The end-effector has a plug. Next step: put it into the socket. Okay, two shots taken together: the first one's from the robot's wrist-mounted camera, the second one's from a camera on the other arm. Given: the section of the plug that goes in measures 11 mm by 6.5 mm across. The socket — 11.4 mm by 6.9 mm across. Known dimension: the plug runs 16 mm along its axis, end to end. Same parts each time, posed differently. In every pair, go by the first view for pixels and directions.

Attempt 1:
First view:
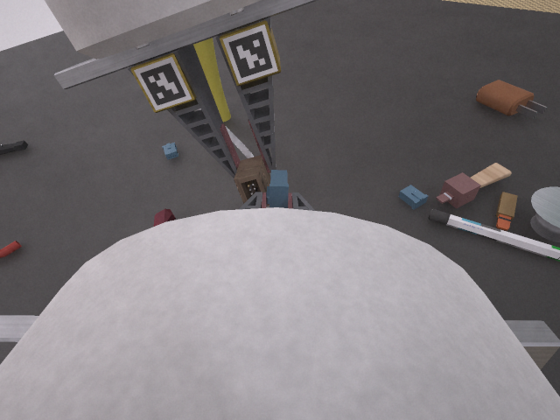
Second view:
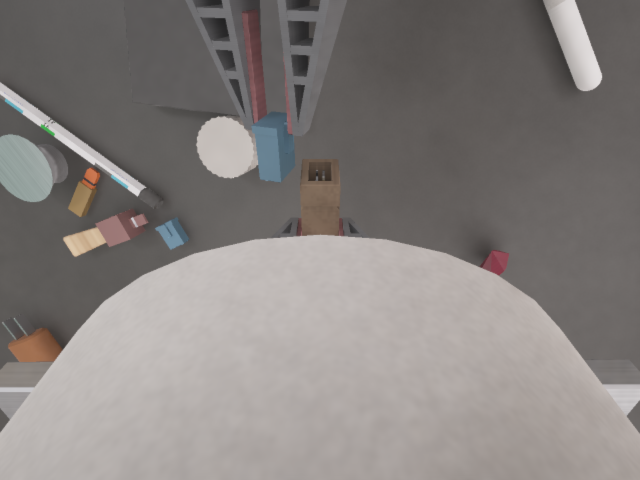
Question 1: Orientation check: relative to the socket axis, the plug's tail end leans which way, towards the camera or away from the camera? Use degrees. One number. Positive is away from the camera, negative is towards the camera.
3
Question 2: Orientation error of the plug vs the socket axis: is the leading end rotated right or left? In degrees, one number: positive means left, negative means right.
1
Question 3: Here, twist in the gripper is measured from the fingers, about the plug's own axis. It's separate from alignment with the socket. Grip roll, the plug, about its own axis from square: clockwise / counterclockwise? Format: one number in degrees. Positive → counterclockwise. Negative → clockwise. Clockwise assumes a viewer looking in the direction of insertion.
0
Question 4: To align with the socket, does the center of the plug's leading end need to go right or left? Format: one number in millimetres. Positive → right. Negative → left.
-10.3
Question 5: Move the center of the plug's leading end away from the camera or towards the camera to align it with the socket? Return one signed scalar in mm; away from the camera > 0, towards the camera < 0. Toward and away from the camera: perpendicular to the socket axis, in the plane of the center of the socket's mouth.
7.1
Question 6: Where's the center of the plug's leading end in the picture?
[278, 181]
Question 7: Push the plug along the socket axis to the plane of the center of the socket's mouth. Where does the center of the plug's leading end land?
[278, 181]
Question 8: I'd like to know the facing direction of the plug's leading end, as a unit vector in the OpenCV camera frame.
[-0.01, -0.54, 0.84]
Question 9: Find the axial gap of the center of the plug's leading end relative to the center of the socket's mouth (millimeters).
0.4 mm

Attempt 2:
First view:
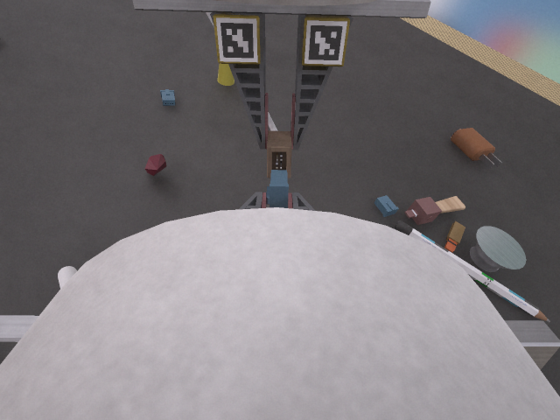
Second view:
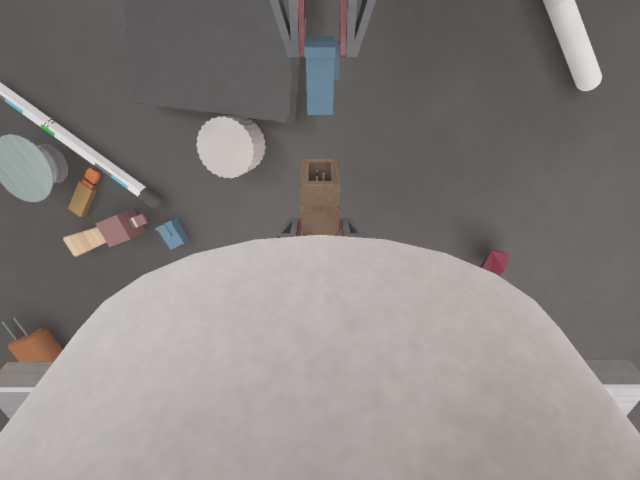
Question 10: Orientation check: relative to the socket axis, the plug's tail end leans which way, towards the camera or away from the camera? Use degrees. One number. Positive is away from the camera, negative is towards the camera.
0
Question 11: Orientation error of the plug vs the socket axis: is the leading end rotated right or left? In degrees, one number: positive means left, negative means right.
0
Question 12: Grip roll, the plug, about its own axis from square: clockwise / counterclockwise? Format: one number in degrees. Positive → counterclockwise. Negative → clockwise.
0
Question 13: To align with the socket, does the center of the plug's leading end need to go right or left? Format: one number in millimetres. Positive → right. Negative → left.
0.0
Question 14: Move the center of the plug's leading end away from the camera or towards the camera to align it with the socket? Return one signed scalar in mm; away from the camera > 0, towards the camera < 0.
0.0
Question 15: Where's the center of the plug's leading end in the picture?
[278, 181]
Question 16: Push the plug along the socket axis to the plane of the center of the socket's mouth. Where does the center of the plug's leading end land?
[279, 163]
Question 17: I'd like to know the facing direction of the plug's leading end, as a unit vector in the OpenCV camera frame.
[-0.01, -0.54, 0.84]
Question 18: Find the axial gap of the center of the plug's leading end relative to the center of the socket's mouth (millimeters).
18.7 mm

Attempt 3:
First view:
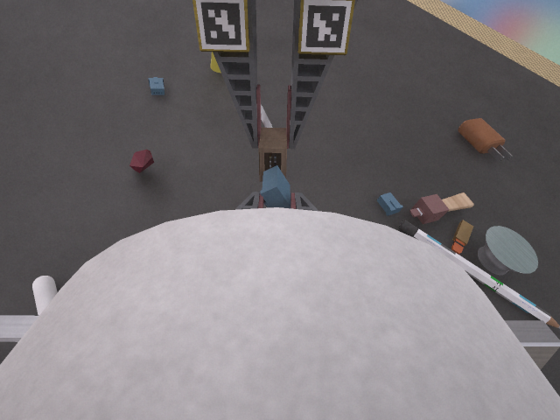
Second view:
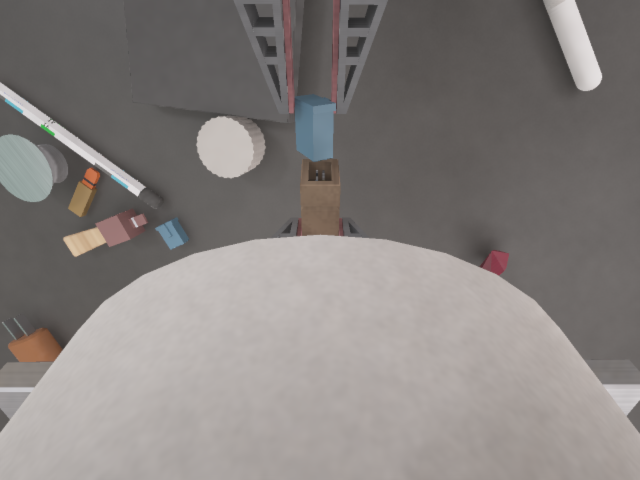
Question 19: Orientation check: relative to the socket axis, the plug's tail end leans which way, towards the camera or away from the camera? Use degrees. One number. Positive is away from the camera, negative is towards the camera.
5
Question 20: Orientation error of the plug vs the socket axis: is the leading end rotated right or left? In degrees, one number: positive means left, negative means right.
0
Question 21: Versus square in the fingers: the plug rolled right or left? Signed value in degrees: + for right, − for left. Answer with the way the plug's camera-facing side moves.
-30
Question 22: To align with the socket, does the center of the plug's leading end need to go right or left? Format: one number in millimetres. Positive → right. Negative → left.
-1.9
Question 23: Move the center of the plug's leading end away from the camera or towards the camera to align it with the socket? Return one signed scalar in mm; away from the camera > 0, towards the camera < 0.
-3.9
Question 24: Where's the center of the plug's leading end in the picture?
[276, 178]
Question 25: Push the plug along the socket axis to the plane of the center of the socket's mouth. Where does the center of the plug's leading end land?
[276, 174]
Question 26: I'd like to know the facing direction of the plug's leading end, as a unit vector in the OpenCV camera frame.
[-0.01, -0.65, 0.76]
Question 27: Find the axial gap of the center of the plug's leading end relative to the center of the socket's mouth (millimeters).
3.4 mm

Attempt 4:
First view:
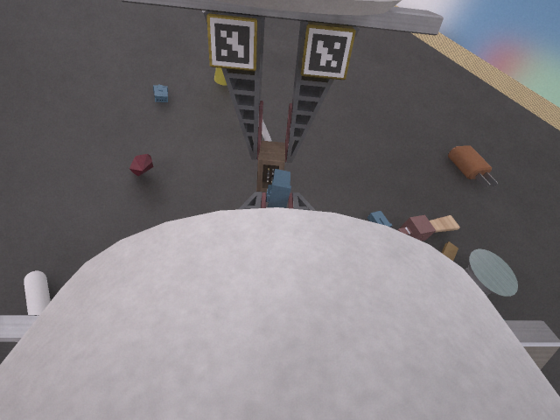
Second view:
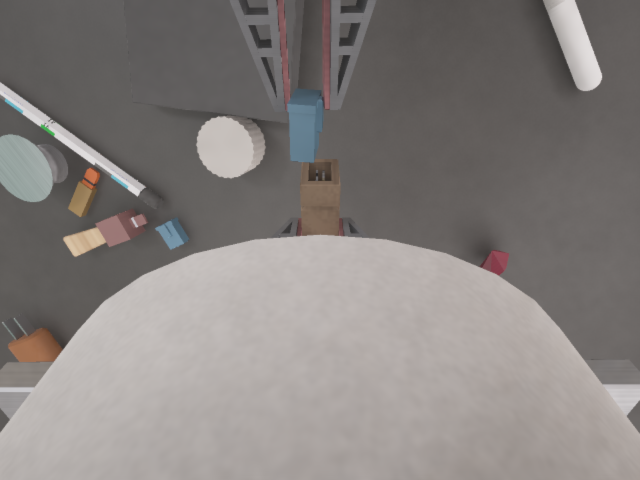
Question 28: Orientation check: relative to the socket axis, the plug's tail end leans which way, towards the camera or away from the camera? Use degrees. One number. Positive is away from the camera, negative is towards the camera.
0
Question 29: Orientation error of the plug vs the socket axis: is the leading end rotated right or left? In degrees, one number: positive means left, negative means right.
-2
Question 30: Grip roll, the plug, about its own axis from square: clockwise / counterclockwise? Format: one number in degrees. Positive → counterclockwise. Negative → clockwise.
-11
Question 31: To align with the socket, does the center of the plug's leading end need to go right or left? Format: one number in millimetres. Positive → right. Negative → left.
-4.3
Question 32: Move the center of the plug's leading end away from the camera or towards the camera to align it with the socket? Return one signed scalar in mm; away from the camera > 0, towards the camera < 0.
1.4
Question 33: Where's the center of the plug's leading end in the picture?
[280, 181]
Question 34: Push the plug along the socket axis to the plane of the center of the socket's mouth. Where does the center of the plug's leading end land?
[280, 174]
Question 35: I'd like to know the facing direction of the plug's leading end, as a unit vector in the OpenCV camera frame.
[0.03, -0.54, 0.84]
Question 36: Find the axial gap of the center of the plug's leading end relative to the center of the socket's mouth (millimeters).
6.4 mm

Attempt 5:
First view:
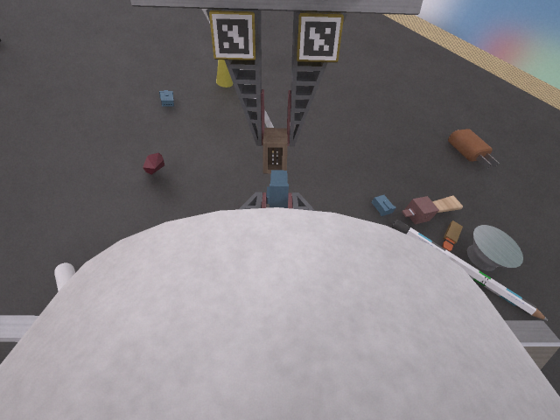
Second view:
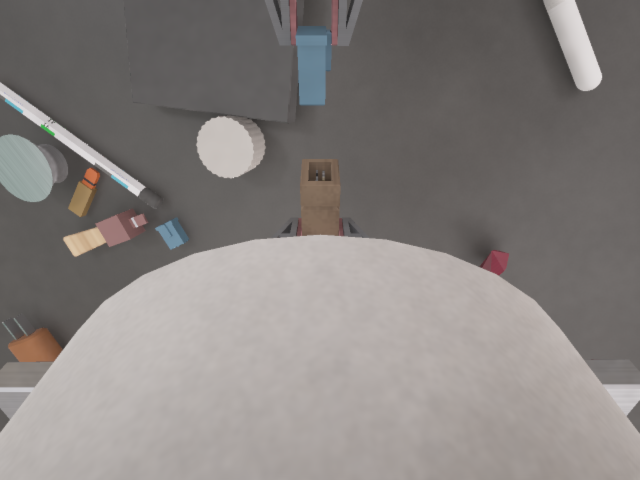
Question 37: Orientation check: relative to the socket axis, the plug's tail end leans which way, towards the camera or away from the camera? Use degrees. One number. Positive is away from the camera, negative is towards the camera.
0
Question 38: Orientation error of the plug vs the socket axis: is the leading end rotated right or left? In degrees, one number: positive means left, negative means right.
0
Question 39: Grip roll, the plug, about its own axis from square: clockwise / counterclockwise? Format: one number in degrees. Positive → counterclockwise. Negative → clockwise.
0
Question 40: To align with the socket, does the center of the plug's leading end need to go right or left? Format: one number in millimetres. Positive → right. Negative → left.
-2.0
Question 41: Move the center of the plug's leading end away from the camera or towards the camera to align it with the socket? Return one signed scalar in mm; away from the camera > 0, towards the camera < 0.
-1.7
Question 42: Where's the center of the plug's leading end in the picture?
[278, 182]
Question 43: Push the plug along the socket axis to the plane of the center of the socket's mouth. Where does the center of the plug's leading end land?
[279, 162]
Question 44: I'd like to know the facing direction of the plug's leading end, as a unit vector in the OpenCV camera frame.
[-0.01, -0.52, 0.85]
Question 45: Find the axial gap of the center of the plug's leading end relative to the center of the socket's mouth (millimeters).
20.8 mm
